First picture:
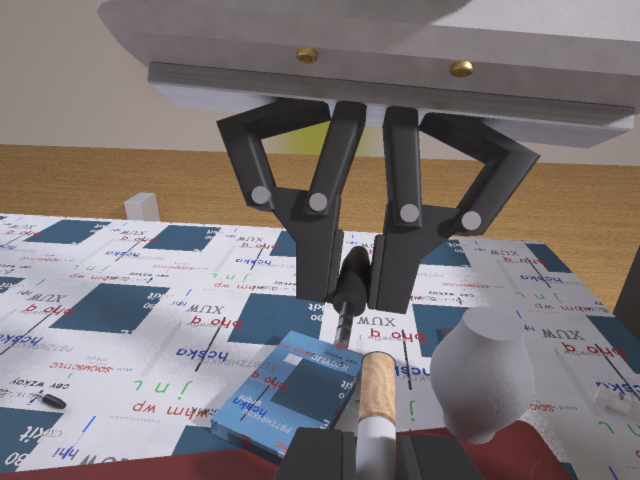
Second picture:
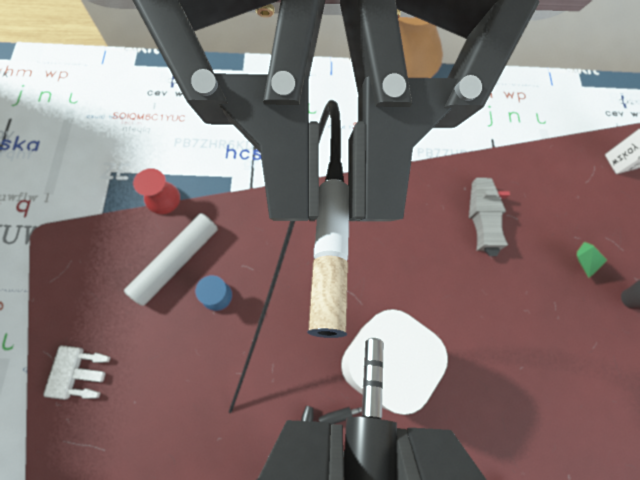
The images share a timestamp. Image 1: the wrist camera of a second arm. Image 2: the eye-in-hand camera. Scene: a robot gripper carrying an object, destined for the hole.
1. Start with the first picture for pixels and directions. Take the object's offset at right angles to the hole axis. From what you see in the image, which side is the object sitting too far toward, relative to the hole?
The left
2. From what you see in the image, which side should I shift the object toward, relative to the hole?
The right
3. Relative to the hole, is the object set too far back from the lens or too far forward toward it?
Too far forward toward the lens, 2.8 mm.
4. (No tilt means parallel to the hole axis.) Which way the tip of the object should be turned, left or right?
It should be turned to the right.
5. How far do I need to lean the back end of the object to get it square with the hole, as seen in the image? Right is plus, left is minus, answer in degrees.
-3°
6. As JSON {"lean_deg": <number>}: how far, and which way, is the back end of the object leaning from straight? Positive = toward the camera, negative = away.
{"lean_deg": 2}
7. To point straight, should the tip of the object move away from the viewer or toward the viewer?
toward
